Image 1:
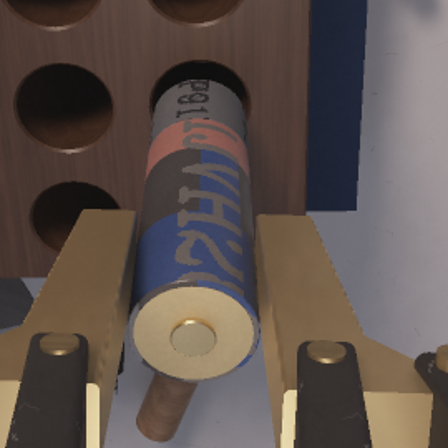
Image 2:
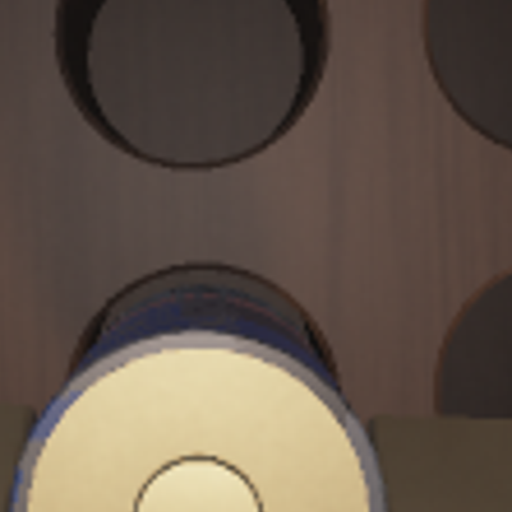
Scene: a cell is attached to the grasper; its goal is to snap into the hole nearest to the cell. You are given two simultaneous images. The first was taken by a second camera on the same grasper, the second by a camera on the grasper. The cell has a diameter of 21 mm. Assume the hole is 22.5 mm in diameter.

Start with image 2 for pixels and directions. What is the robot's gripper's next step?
It's lined up and straight, so guide it straight in.
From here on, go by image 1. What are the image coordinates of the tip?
[199, 120]
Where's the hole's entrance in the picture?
[200, 106]
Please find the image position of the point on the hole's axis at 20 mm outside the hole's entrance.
[198, 149]
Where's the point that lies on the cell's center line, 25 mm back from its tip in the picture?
[197, 180]
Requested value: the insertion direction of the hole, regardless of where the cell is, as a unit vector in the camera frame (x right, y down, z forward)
[0.02, -0.46, 0.89]
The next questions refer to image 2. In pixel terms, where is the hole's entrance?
[202, 403]
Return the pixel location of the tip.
[202, 412]
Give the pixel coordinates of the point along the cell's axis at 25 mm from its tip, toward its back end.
[201, 442]
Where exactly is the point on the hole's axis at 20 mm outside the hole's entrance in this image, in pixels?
[201, 425]
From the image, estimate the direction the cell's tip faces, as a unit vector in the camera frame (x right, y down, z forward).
[0.00, 0.04, 1.00]
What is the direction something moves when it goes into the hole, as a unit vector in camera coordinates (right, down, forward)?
[0.00, 0.03, 1.00]
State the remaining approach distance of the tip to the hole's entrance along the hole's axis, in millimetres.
7 mm
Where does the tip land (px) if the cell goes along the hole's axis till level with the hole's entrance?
[202, 404]
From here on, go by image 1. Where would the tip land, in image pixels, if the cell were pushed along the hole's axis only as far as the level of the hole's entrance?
[199, 105]
